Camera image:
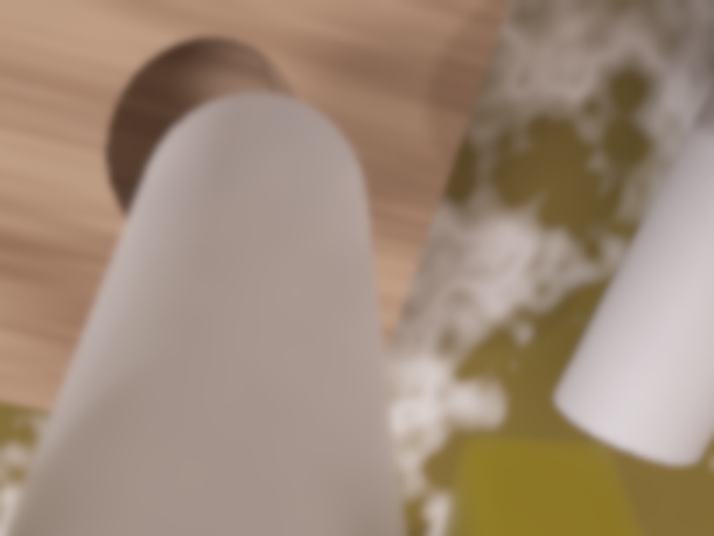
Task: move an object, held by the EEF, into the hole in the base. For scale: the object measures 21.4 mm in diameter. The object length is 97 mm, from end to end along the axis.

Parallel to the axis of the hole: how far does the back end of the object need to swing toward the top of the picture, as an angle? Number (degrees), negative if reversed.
-1
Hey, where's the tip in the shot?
[251, 219]
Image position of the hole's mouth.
[204, 150]
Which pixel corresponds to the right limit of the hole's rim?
[302, 147]
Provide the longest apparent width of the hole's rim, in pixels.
220 px
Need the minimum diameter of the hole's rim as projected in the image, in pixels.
194 px
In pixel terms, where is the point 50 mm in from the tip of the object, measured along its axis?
[225, 413]
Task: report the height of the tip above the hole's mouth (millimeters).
26.9 mm
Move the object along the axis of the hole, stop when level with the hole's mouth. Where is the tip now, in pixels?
[205, 149]
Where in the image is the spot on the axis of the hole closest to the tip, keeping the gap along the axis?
[250, 219]
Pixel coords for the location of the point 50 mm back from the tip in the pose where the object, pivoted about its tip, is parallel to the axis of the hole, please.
[390, 426]
